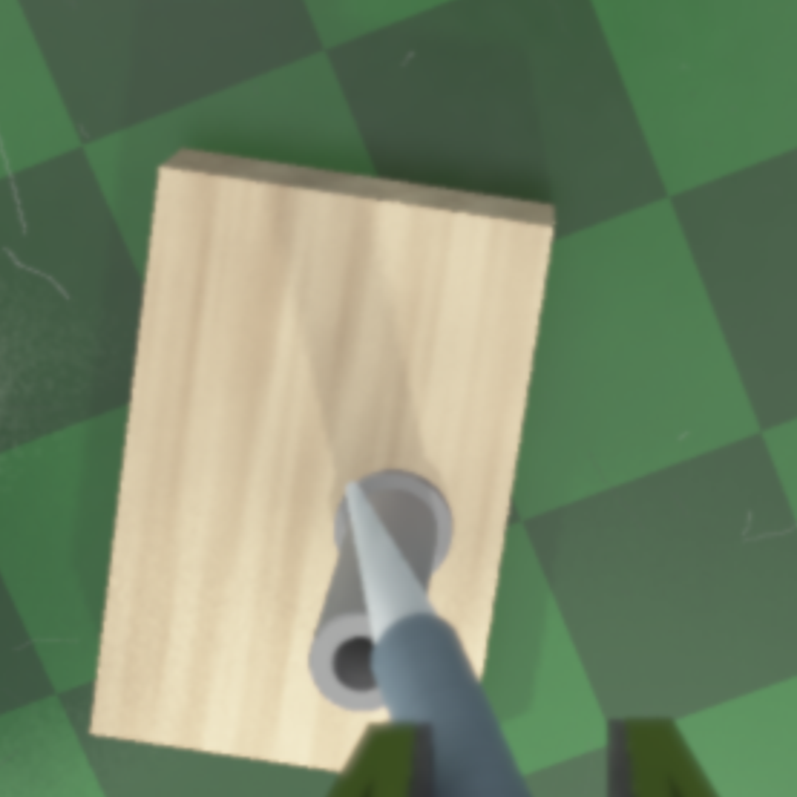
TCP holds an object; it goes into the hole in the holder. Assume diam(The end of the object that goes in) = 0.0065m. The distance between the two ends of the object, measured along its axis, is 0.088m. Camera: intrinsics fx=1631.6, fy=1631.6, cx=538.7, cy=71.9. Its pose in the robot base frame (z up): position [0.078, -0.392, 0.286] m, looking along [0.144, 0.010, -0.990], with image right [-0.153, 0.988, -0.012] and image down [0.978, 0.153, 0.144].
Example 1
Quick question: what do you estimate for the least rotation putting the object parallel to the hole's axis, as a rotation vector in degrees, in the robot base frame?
[16, 2, 0]

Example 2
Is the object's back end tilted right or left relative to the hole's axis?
right

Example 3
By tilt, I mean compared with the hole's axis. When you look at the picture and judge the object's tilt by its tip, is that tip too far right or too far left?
The tip is too far left.

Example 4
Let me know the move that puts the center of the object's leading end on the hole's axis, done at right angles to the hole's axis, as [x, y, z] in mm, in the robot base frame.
[28.7, 3.0, 0.0]

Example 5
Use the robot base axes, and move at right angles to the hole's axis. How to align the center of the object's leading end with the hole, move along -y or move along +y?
+y

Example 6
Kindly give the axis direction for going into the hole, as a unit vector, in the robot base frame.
[0.00, 0.00, -1.00]

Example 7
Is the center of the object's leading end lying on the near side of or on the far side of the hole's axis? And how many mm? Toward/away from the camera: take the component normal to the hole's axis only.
near side, 28 mm

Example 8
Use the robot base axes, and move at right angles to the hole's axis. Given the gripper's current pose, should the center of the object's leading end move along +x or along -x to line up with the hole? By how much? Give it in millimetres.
+x, 29 mm
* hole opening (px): (361, 663)
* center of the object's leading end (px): (351, 487)
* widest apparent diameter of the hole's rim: 60 px
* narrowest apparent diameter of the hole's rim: 55 px
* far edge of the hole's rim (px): (354, 690)
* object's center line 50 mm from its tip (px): (447, 734)
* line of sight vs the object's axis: 24 deg
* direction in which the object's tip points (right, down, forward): [-0.26, -0.14, 0.96]
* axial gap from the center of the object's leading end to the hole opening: 16 mm
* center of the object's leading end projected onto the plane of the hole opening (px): (369, 432)
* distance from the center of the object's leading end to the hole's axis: 29 mm
